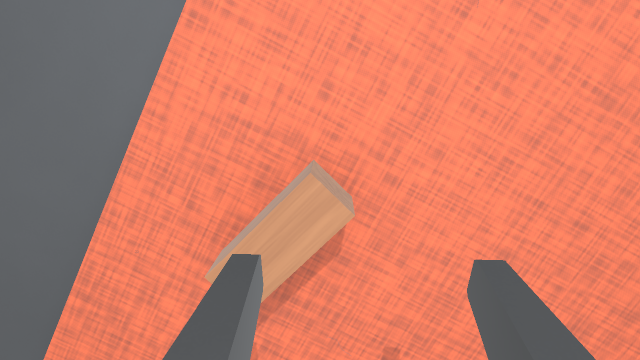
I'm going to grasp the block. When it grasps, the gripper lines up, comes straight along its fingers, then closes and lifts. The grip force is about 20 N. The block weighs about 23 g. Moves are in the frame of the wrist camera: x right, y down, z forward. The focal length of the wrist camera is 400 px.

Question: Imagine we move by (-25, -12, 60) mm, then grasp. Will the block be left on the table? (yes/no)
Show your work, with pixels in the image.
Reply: Open fingertips: (224, 211) and (358, 214)
Their height above the table: 12 mm
Way in: clear.
The fingers overlap it by 16 mm from their tips.
Width at the pads: 34 mm
Once gripped, the pads press on it head-on.
Weight: about 23 g
Center of mass: (281, 235)
The pads can hold that.
Answer: no

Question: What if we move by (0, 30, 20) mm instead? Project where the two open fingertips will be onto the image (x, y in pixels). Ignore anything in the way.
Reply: (271, 346) and (447, 351)
